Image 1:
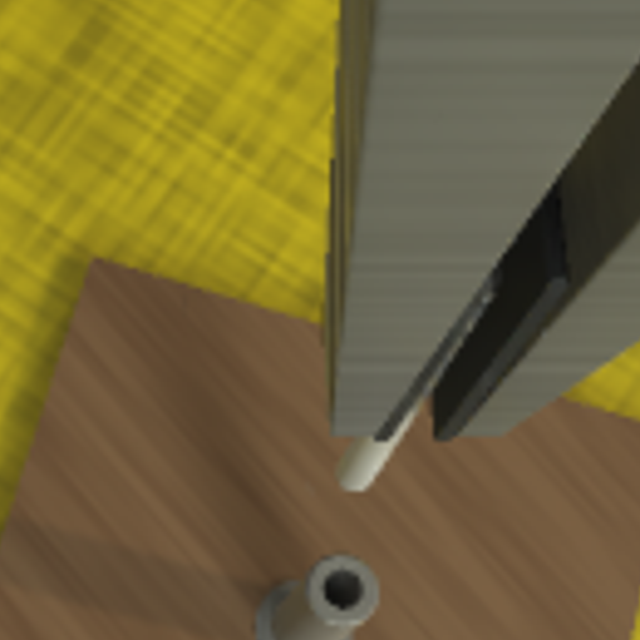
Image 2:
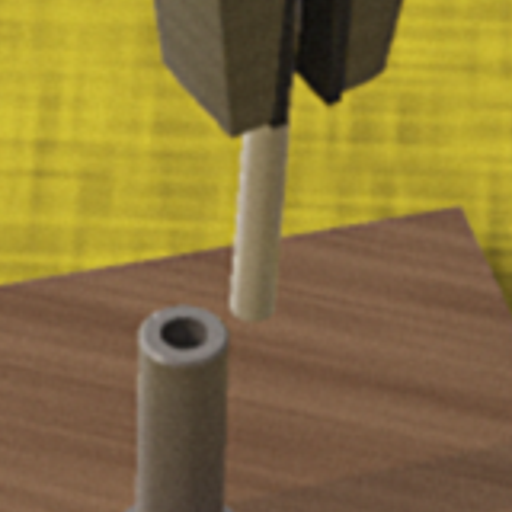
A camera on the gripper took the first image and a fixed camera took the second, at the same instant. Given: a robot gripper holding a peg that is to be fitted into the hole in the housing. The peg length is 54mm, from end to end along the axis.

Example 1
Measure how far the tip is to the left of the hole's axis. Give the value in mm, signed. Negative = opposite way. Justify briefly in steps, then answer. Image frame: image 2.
Tip at (252, 306), hole at (184, 333)
Gap along the axis ≈ 11.1 mm
Pushed straight in, it lands at (249, 397)
Its miss has a component of 67.3 px right
Scale that way ≈ 10.96 px/mm
Offset = 67.3 / 10.96 = 6.1 mm
Answer: -6.1
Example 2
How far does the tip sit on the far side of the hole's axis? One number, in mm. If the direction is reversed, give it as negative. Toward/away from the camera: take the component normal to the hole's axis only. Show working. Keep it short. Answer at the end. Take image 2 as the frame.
Image 2: tip at (252, 306), hole at (184, 333)
Image 1: tip at (354, 474), hole at (343, 589)
Let g be the gap along the axis, d the offset away from image 2's camera, and s the offset to the right in image 2
s ≈ 6.1 mm
In image 2 it looks 2.5 mm out along the axis: 0.74 g + 0.67 d = 2.5
In image 1 it looks 9.7 mm out along the axis: 0.27 g - 0.94 d - 0.2 s = 9.7
Solving: g = 11.0 mm, d = -8.4 mm
Answer: -8.4
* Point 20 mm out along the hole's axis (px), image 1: (380, 552)
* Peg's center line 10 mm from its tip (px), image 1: (372, 444)
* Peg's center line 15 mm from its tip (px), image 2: (262, 184)
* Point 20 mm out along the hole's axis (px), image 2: (187, 168)
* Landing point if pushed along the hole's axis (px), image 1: (335, 498)
